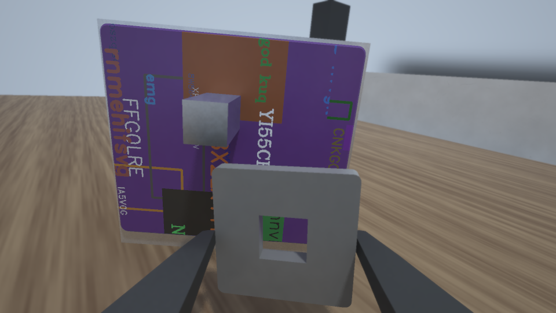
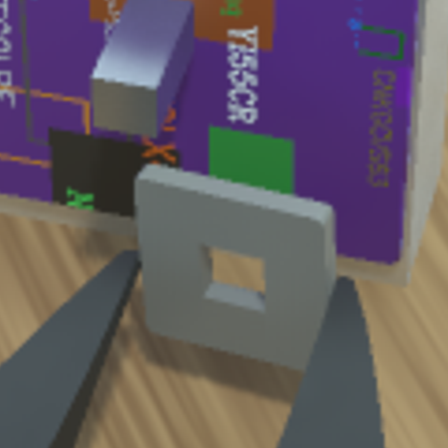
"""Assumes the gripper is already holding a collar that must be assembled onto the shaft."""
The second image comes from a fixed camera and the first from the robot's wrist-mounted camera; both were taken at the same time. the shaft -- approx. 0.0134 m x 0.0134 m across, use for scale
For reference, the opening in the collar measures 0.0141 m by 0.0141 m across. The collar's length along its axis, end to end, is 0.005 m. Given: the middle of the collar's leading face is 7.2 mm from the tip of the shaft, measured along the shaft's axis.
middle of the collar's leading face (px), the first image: (285, 230)
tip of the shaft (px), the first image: (205, 124)
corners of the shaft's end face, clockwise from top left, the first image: (182, 99), (228, 103), (226, 147), (183, 143)
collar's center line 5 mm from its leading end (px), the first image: (282, 238)
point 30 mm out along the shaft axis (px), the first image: (164, 152)
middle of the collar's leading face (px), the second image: (243, 261)
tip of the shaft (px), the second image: (124, 107)
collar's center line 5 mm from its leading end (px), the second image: (233, 276)
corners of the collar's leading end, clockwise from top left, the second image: (144, 160), (334, 204), (340, 360), (158, 315)
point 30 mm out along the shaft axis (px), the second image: (80, 208)
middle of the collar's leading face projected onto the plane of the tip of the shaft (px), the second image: (251, 237)
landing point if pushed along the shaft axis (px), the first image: (284, 218)
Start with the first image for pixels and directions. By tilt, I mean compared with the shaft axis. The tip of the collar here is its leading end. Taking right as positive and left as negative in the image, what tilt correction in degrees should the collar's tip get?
-10°
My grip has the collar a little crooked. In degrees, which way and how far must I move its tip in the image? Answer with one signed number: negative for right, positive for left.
10°
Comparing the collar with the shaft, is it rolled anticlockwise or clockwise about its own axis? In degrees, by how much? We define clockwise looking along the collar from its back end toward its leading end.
5° anticlockwise
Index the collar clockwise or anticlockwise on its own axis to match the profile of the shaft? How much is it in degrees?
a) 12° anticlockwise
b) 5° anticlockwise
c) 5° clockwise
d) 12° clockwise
c
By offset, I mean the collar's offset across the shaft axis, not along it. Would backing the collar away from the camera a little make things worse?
Yes
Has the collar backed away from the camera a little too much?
Yes
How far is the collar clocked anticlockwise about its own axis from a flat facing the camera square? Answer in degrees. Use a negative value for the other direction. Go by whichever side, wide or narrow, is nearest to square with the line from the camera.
13
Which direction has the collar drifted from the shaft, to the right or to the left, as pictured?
It has drifted to the right.
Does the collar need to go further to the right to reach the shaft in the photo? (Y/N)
N
